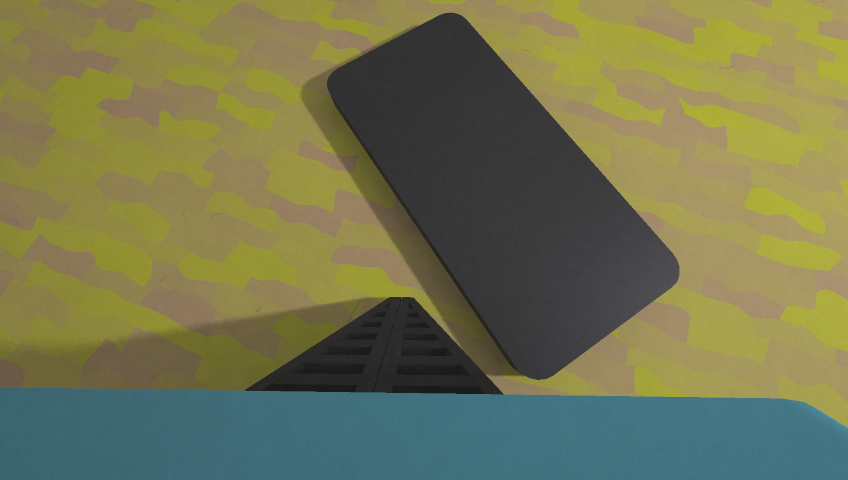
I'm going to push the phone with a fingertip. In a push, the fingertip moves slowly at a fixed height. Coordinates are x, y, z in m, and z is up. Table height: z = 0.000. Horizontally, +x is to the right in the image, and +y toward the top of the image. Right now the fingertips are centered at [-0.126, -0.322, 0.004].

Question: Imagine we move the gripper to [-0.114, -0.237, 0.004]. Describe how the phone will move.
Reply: It slides, and turns clockwise by about 25° (seen from above).
